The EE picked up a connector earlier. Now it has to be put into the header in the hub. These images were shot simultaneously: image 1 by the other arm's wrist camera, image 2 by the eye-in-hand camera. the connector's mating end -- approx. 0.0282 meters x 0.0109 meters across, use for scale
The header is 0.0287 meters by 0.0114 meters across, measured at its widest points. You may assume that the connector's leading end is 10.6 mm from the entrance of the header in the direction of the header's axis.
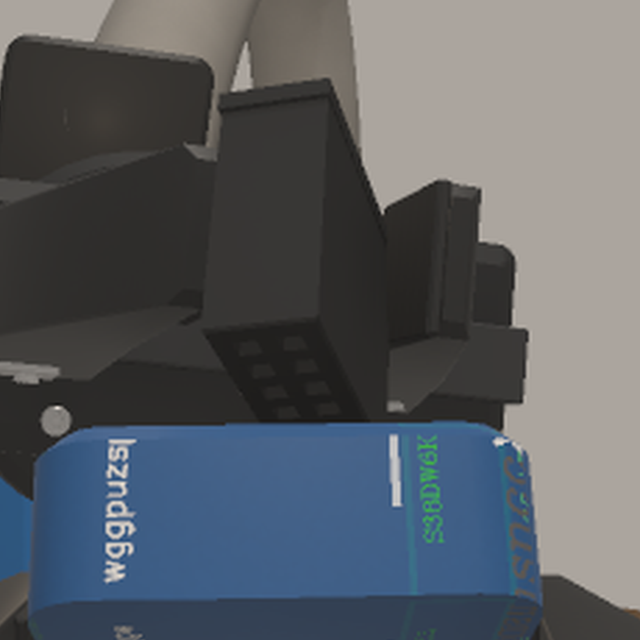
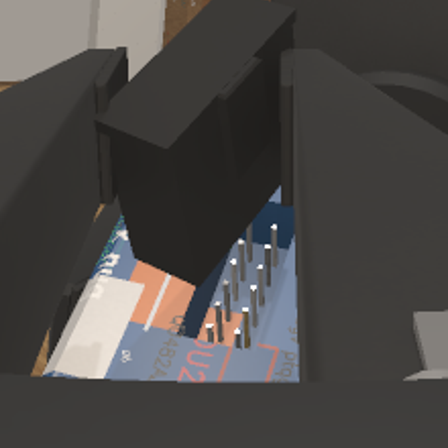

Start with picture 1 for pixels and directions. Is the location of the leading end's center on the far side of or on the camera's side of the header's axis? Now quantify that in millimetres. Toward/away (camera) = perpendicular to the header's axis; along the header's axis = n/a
1.8 mm to the camera's side

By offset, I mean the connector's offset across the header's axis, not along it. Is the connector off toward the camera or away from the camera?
toward the camera

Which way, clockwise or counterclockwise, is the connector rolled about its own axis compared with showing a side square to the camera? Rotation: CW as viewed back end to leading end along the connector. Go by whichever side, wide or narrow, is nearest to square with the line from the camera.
clockwise

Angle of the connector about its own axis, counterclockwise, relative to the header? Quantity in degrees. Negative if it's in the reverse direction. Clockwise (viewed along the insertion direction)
-17

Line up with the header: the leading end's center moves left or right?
left

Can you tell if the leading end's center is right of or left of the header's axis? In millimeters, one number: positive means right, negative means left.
3.3

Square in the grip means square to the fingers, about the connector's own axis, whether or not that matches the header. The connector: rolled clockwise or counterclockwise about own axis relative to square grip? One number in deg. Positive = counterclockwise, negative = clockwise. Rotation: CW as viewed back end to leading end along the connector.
-31

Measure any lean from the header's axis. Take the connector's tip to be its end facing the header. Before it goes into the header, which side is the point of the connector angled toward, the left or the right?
It's angled toward the left.

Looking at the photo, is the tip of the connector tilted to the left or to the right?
To the left.

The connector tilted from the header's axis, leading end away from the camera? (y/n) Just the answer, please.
no

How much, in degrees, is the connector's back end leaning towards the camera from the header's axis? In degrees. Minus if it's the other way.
-2
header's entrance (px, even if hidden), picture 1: [268, 510]
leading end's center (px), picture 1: [300, 400]
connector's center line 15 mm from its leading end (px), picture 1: [307, 271]
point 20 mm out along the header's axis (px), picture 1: [265, 327]
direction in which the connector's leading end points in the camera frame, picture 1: [-0.01, 0.89, -0.46]
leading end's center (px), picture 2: [222, 207]
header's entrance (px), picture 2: [243, 268]
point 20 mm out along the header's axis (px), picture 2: [238, 174]
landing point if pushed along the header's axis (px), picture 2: [225, 254]
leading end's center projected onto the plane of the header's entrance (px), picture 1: [303, 502]
